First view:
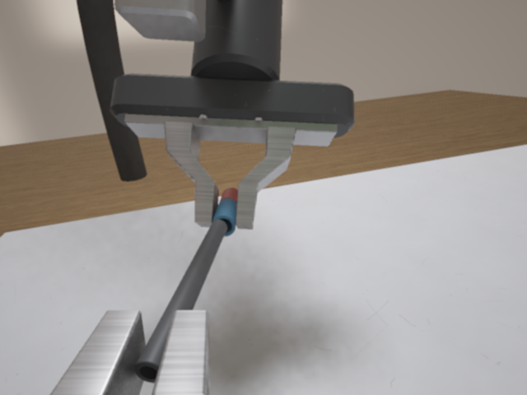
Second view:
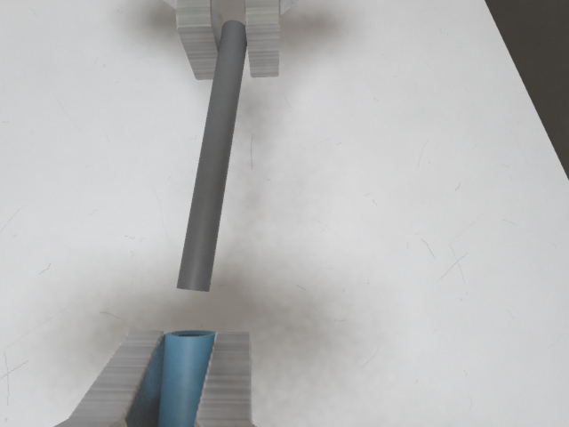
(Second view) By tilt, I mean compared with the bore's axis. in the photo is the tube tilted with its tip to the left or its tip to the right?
left
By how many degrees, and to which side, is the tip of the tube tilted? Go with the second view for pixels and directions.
5.4° to the left
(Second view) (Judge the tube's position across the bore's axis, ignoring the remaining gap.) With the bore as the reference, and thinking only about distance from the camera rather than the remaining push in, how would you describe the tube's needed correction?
Further from the camera
